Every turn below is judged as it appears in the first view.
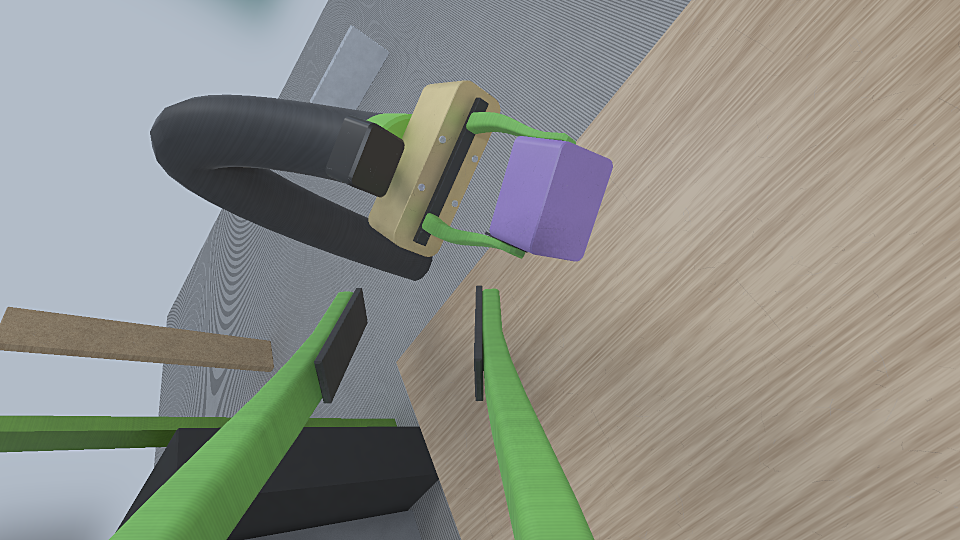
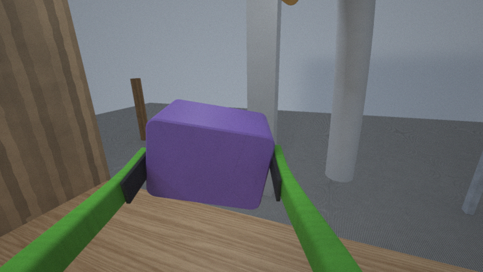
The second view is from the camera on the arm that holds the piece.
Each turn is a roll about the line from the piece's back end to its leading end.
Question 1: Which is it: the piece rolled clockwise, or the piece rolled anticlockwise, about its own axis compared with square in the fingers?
anticlockwise
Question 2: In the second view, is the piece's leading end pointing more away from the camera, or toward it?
away
